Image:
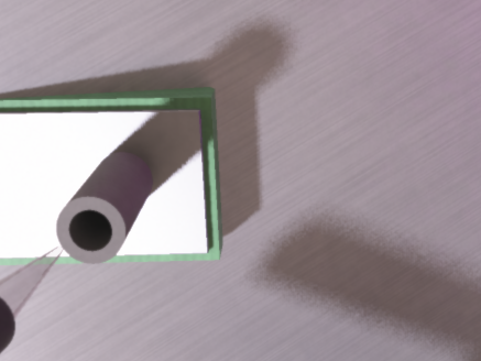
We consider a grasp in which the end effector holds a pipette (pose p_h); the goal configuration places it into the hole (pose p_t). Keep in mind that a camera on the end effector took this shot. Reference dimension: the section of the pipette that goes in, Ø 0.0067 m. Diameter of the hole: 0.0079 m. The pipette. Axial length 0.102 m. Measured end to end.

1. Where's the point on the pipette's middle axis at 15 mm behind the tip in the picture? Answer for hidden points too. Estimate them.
(31, 274)
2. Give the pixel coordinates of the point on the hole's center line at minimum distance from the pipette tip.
(67, 265)
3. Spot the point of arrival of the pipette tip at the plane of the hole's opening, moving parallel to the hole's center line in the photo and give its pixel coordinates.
(83, 216)
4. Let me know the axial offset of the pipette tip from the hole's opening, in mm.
23.4 mm
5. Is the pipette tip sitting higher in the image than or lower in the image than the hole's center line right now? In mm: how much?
higher, 2.7 mm
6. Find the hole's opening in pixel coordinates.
(90, 230)
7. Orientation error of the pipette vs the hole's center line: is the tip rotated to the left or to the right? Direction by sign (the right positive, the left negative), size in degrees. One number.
5.0
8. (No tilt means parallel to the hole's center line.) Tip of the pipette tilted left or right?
Right
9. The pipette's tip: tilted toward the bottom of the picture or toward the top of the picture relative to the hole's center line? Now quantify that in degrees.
down, 0.4°
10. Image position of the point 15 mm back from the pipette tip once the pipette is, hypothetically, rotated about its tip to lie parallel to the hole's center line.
(40, 275)
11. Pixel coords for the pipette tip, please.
(59, 249)
